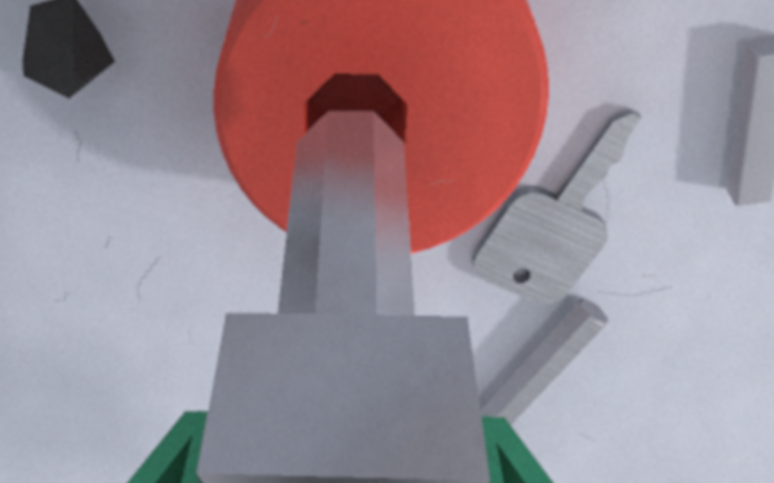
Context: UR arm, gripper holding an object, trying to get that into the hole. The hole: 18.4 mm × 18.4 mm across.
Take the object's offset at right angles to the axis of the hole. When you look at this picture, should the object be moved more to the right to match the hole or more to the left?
right
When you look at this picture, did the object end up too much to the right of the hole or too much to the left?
left
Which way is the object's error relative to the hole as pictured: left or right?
Left
